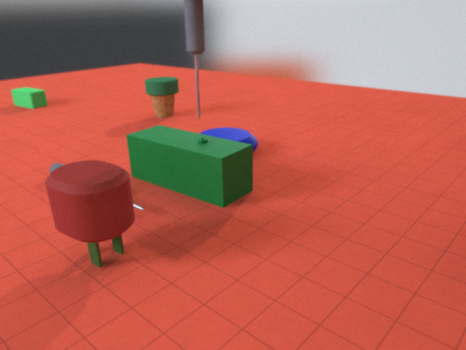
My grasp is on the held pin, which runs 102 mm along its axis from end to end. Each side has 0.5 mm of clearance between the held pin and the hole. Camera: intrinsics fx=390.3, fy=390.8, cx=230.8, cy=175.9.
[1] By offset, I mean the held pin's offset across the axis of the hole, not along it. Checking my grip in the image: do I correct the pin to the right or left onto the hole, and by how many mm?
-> Right, 1.6 mm
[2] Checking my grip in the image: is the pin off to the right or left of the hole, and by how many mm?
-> Left, 1.6 mm
